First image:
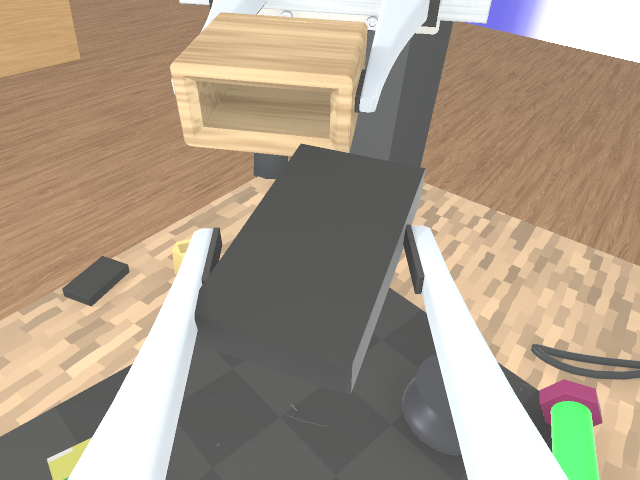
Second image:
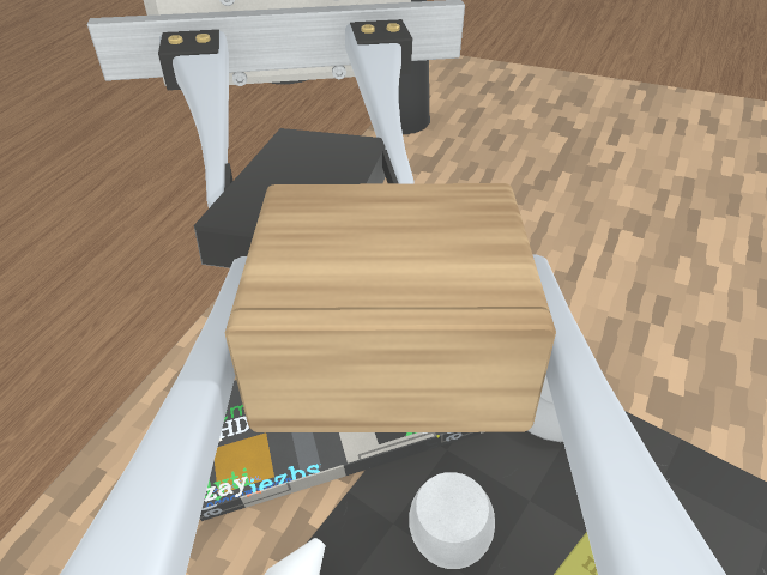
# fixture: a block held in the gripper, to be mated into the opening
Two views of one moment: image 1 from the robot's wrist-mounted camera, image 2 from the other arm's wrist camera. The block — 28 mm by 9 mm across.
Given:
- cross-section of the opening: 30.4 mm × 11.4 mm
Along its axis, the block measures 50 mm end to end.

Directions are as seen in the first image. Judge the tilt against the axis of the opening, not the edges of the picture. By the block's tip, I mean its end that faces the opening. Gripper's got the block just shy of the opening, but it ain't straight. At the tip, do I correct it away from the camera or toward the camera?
Away
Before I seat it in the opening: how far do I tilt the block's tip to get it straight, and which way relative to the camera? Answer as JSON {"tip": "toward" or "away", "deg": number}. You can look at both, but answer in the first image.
{"tip": "away", "deg": 7}
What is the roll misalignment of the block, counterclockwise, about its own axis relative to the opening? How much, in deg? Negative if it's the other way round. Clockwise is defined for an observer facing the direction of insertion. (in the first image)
1
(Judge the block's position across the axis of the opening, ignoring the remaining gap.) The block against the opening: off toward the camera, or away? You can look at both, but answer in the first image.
away
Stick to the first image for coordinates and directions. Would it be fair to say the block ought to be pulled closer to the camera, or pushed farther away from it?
pulled
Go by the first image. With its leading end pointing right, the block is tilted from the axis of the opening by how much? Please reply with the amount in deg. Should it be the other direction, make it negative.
10
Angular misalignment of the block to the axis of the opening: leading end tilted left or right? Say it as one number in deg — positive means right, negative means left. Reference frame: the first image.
10
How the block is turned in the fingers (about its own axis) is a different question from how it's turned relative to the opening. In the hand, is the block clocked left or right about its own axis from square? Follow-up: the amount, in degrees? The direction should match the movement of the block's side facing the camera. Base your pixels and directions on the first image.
1° left
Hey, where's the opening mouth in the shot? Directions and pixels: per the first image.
[261, 114]
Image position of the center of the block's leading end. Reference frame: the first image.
[361, 170]
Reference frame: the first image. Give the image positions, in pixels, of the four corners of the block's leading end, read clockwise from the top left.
[304, 144], [422, 168], [418, 196], [306, 172]
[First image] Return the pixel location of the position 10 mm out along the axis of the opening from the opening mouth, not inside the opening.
[249, 137]
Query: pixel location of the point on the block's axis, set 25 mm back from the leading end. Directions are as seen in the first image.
[321, 246]
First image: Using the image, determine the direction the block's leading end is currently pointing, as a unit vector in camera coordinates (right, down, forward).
[0.35, -0.67, 0.65]
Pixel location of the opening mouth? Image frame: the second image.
[389, 235]
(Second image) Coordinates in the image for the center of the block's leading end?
[265, 256]
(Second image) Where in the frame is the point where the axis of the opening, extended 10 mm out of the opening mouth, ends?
[389, 204]
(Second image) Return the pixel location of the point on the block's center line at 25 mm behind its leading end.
[305, 194]
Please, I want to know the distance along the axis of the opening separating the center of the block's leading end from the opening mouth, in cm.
0.55
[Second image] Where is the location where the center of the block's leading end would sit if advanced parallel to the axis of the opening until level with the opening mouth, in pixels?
[260, 274]
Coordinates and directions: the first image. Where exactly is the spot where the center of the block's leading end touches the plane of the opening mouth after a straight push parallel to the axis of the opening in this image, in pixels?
[363, 157]
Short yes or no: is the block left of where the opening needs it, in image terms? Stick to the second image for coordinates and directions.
Yes
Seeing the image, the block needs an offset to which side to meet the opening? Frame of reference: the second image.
The right
